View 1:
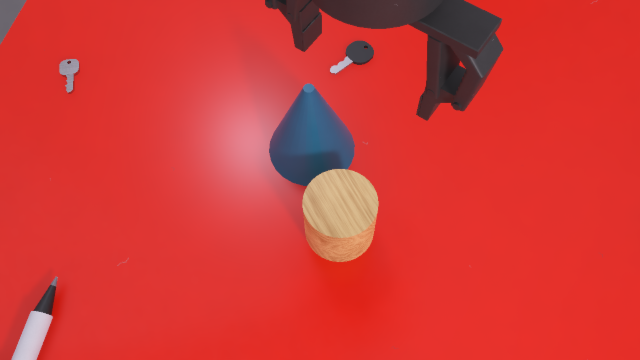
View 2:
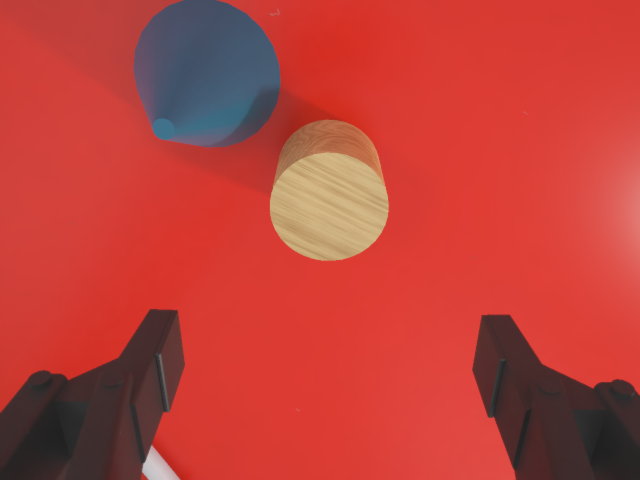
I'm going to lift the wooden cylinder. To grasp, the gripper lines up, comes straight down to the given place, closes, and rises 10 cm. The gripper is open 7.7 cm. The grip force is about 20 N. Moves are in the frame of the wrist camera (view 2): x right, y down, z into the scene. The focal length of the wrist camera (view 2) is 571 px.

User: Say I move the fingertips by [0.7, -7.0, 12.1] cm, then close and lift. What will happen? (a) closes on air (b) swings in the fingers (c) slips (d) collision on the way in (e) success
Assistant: c

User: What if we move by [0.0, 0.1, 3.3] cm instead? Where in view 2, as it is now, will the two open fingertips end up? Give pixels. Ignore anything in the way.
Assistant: [206, 323] and [448, 327]
